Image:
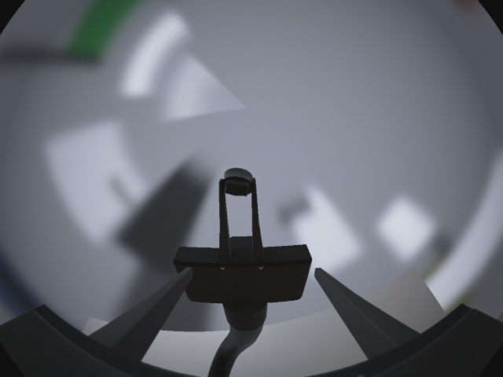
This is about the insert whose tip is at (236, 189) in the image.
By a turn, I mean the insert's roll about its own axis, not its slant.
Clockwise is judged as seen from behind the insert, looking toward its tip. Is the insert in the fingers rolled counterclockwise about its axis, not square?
yes
